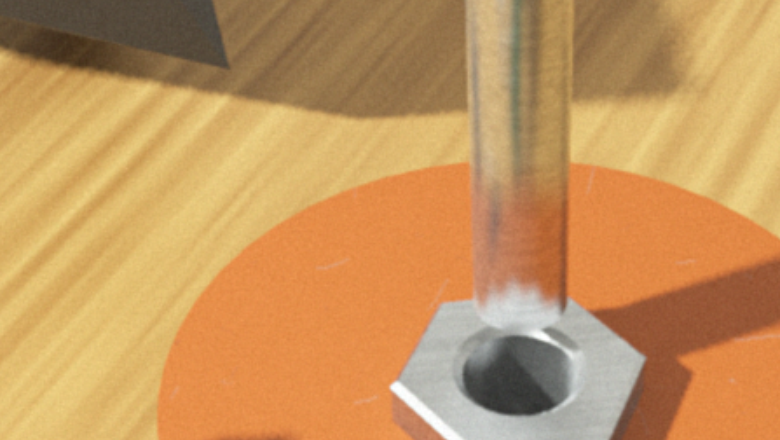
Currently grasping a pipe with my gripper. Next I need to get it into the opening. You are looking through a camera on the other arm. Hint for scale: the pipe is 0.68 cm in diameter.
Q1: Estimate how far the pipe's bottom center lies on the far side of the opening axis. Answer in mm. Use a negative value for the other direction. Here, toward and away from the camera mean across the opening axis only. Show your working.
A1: Bottom at (520, 299), opening at (519, 368)
Gap along the axis ≈ 3.6 mm
Pushed straight in, it lands at (520, 335)
Its miss has a component of 32.4 px to the far side
Scale that way ≈ 9.65 px/mm
Offset = 32.4 / 9.65 = 3.4 mm
Final answer: 3.4
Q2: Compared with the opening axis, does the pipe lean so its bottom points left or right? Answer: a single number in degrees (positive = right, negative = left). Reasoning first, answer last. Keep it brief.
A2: Bottom at (520, 299)
20 mm back along its center line: (519, 72)
If it were straight, that would be at (525, 72)
The difference has a component of 5.4 px left
At about 15.45 px/mm, that's 5.4 / 15.45 = 0.3 mm
Its tail end leans asin(0.3 / 20) = 1° that way, so its bottom points right
Final answer: 1
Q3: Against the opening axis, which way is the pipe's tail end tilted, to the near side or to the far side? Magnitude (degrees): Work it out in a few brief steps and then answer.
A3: Bottom at (520, 299)
20 mm back along its center line: (519, 72)
If it were straight, that would be at (525, 72)
The difference has a component of 0.4 px to the near side
At about 9.17 px/mm, that's 0.4 / 9.17 = 0.0 mm
Its tail end leans asin(0.0 / 20) = 0° that way
Final answer: 0 deg
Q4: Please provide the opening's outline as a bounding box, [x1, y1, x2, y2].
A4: [461, 328, 577, 409]
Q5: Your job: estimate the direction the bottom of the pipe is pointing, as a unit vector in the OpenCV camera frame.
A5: [-0.01, 0.73, 0.68]
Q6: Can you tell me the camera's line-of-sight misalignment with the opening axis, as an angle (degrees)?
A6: 45 deg
